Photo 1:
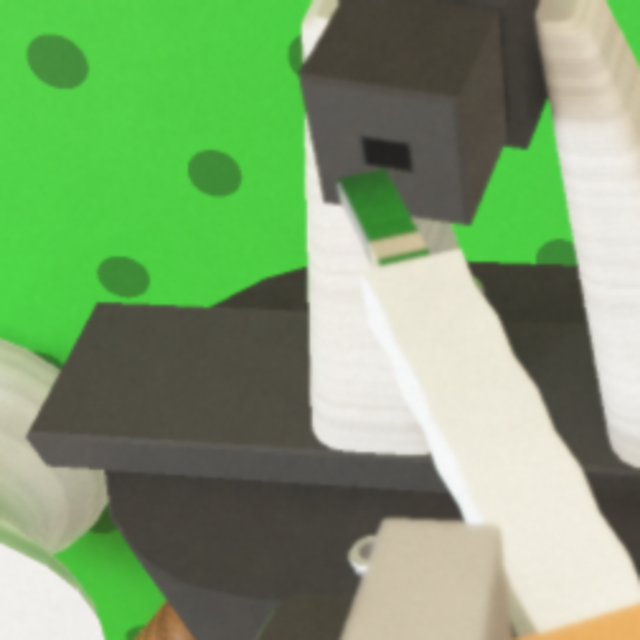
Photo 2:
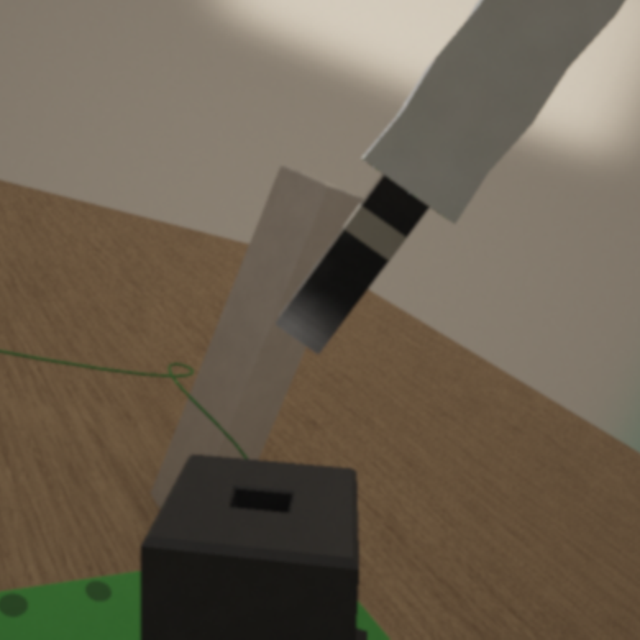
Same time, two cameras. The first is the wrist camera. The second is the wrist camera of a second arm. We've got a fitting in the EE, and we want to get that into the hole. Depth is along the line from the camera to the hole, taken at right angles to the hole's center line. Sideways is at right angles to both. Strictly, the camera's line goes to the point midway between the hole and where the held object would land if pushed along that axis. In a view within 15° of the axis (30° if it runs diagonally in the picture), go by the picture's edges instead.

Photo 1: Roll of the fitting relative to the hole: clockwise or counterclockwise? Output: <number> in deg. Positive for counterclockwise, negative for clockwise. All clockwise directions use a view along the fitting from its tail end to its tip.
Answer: 1
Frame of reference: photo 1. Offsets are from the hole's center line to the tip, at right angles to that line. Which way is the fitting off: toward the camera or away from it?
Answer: Toward the camera, 4 mm.
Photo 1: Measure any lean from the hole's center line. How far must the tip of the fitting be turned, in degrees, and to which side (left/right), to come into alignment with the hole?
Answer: 29 degrees, right
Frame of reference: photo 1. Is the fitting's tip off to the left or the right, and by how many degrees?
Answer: The left, 29°
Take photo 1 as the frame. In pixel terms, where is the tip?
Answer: [363, 186]
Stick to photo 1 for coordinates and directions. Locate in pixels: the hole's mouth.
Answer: [386, 155]
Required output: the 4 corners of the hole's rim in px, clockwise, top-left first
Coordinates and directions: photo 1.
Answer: [360, 137], [408, 145], [411, 173], [365, 166]
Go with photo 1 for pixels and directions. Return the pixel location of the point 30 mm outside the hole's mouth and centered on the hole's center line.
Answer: [257, 417]
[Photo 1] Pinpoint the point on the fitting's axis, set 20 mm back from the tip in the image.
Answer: [453, 364]
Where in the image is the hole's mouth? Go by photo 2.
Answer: [261, 498]
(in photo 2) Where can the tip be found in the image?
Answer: [297, 335]
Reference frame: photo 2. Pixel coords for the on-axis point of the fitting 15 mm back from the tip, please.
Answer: [434, 150]
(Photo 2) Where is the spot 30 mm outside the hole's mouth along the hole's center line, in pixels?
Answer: [276, 7]
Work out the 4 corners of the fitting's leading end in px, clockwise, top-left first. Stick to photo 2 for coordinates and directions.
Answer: [277, 315], [319, 345], [318, 355], [274, 324]
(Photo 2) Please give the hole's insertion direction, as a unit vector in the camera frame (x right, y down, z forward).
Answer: [-0.03, 0.99, 0.14]
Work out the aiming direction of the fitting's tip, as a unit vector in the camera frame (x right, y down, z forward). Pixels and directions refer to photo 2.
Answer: [-0.57, 0.80, 0.19]
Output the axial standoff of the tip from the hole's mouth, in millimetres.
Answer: 10
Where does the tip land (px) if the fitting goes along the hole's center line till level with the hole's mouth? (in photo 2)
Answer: [292, 470]
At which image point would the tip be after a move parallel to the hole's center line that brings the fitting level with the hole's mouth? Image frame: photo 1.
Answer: [400, 111]
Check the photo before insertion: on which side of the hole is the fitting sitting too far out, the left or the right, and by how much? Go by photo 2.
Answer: The right, 2 mm
